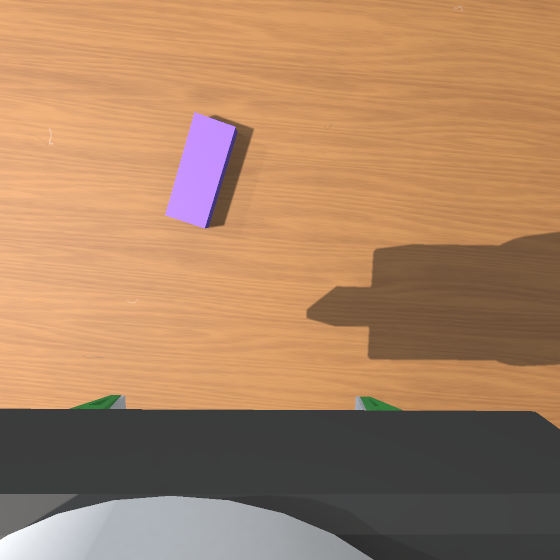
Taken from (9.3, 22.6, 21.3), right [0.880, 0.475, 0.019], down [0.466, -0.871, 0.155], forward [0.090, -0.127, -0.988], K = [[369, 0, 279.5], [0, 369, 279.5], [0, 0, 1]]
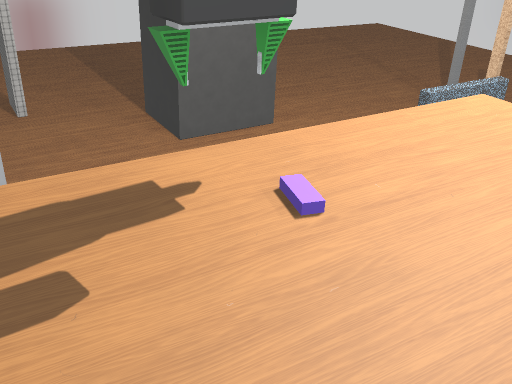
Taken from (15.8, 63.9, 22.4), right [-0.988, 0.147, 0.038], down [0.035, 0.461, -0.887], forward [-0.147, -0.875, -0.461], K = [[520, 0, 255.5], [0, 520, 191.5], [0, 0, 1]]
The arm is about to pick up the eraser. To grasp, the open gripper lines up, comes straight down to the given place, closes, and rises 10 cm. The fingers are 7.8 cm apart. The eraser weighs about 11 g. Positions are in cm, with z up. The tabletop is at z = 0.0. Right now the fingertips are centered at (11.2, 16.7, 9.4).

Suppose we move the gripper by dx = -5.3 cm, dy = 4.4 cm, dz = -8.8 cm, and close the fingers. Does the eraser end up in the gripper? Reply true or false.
true

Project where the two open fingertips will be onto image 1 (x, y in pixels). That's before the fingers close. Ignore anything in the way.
(135, 215) and (278, 217)

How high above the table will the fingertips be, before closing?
0.7 cm

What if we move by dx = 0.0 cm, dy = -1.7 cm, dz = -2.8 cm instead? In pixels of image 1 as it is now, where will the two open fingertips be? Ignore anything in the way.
(135, 403) and (321, 404)

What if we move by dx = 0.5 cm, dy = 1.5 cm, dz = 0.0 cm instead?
(156, 372) and (388, 373)

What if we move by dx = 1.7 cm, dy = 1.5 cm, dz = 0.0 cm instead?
(190, 387) and (419, 388)

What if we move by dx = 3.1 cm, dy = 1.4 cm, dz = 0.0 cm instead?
(226, 407) and (452, 408)
